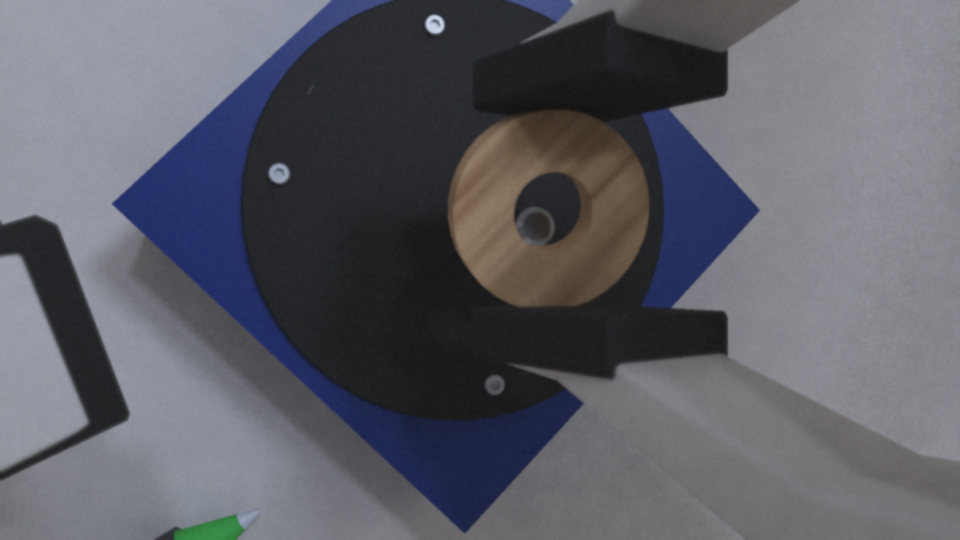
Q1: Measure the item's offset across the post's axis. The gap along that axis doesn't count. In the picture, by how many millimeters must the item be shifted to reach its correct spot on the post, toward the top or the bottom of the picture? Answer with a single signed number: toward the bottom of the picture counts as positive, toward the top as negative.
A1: +2.9 mm

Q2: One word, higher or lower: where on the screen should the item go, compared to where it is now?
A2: lower

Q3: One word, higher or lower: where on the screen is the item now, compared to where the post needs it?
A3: higher

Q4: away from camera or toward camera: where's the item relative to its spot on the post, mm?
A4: toward camera, 1.3 mm

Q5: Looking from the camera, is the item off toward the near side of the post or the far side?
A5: Near side

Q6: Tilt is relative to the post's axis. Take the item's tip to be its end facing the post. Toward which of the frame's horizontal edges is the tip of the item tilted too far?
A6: Toward the top edge

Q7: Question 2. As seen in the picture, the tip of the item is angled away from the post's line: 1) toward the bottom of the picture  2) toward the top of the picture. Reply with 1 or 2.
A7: 2
